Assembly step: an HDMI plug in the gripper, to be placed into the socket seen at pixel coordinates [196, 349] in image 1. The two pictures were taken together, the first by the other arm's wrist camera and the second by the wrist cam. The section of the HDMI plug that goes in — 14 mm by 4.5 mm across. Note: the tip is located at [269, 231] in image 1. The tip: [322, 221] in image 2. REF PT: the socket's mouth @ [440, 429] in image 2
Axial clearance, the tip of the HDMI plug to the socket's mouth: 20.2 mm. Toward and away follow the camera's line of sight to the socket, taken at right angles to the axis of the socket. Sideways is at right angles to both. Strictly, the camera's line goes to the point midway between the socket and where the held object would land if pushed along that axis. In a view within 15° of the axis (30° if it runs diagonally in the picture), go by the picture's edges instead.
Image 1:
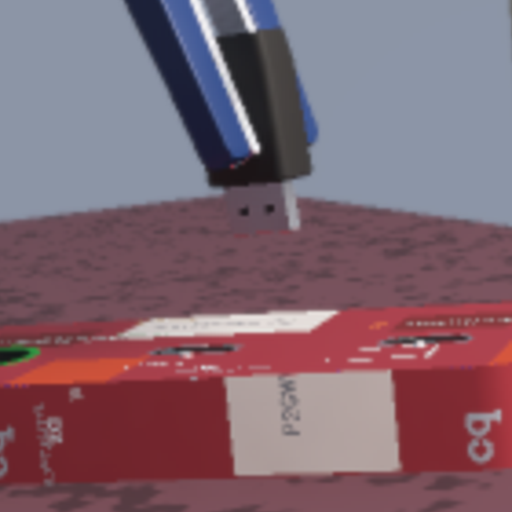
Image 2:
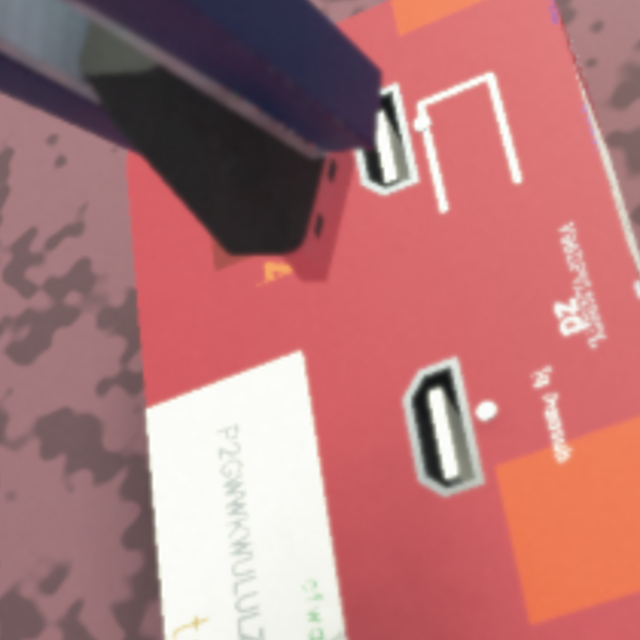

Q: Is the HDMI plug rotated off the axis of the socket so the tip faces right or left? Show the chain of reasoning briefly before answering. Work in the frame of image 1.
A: Tip at [269, 231]
30 mm back along its center line: [240, 63]
If it were straight, that would be at [252, 62]
The difference has a component of 12.4 px left
At about 5.79 px/mm, that's 12.4 / 5.79 = 2.1 mm
Its rear end leans asin(2.1 / 30) = 4° that way, so its tip points right
Final answer: Right

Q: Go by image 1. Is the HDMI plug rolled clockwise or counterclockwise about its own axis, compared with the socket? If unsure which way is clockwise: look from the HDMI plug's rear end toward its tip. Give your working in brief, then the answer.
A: Across its tip, its midline runs from [240, 234] to [299, 229]
Matched to the socket, that would run from [232, 236] to [306, 226]
So it's rolled about 23° clockwise
Final answer: Clockwise

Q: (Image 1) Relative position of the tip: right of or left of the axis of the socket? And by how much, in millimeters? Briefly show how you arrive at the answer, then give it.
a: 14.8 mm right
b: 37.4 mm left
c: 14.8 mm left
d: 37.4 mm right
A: Tip at [269, 231], socket at [196, 349]
Gap along the axis ≈ 20.2 mm
Pushed straight in, it lands at [280, 343]
Its miss has a component of 84.0 px right
Scale that way ≈ 5.68 px/mm
Offset = 84.0 / 5.68 = 14.8 mm
Final answer: a
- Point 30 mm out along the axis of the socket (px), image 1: [179, 183]
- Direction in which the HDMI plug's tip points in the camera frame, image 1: [0.15, 0.98, 0.13]
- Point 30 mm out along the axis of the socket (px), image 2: [324, 270]
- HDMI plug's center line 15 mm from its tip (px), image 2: [256, 133]
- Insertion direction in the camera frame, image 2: [0.36, 0.40, 0.84]
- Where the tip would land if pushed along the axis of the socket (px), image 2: [396, 328]

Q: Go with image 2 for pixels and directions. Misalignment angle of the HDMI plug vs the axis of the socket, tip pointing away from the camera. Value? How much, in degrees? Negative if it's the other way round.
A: 4

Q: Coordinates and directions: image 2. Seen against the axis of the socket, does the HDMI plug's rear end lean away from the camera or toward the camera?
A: Toward

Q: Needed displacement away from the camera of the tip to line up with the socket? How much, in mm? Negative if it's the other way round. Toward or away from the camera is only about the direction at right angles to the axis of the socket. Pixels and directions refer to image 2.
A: -14.8

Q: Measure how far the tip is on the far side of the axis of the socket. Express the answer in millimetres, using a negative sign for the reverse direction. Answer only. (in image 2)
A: 14.8
